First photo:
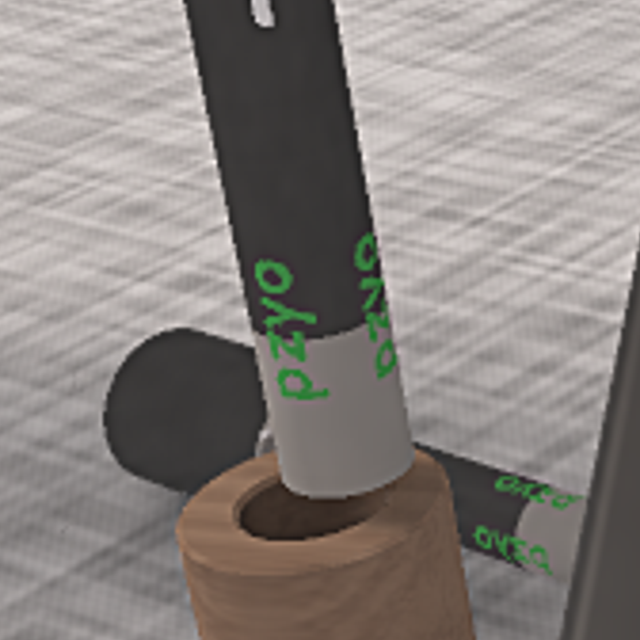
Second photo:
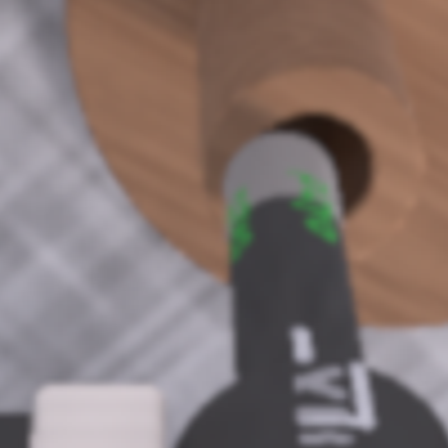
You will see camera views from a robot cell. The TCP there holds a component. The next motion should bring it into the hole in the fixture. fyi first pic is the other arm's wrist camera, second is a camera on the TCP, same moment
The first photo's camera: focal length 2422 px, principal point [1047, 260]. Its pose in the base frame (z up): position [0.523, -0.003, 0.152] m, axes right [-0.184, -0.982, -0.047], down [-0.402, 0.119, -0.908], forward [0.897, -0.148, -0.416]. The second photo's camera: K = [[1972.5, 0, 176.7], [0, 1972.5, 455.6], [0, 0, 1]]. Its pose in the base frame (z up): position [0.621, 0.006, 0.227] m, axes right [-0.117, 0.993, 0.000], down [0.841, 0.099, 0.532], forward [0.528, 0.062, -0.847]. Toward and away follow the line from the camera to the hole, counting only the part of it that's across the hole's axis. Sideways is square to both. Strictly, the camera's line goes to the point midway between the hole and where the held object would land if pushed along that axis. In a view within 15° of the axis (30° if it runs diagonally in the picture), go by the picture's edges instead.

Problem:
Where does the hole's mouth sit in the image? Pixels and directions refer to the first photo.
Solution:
[313, 500]
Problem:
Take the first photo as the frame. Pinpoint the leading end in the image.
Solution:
[348, 464]
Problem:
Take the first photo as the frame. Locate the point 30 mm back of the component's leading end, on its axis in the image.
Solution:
[278, 101]
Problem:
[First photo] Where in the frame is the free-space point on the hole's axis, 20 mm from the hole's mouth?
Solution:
[265, 264]
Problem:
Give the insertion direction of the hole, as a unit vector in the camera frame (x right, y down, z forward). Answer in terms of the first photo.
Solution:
[0.05, 0.91, 0.42]
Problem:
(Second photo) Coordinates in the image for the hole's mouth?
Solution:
[311, 171]
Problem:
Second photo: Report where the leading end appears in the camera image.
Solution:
[279, 184]
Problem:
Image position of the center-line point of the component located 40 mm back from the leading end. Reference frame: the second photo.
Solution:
[303, 405]
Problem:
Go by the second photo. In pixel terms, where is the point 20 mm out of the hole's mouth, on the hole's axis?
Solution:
[325, 270]
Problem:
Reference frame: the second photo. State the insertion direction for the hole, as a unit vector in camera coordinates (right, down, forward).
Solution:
[0.00, -0.53, 0.85]
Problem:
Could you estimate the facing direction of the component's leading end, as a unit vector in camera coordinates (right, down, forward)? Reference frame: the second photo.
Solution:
[0.00, -0.52, 0.85]
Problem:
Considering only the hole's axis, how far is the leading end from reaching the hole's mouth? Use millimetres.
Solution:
2.4 mm
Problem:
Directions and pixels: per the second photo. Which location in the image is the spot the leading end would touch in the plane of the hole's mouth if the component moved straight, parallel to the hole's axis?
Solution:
[278, 174]
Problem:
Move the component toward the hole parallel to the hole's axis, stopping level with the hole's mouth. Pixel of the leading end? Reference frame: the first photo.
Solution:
[353, 491]
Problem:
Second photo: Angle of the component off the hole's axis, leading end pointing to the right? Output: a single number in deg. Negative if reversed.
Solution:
0
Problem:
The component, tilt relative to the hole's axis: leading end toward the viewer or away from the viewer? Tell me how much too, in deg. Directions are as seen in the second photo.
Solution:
away, 1°
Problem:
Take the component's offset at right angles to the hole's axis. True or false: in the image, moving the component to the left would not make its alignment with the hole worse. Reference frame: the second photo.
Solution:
False
